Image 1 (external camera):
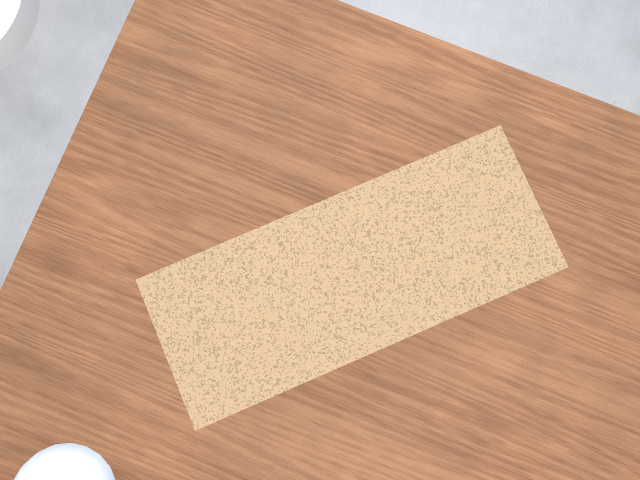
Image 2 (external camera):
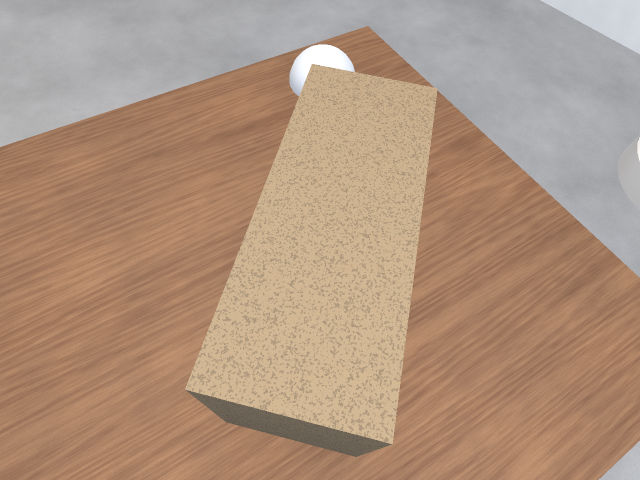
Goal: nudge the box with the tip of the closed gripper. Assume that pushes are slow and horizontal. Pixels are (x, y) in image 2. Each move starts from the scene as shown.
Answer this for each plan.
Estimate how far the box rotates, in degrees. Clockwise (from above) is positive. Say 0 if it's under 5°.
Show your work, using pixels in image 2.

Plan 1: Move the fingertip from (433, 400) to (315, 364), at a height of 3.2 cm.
Center of mass: (333, 253)
Looking along the push, its line passes 4.9 cm left of the center of mass.
Pushing on the left turns it clockwise.
Answer: 27

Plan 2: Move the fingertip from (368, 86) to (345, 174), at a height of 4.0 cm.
Center of mass: (333, 253)
Looking along the push, its line passes 0.4 cm right of the center of mass.
That leaves almost no lever to turn it.
Answer: 0
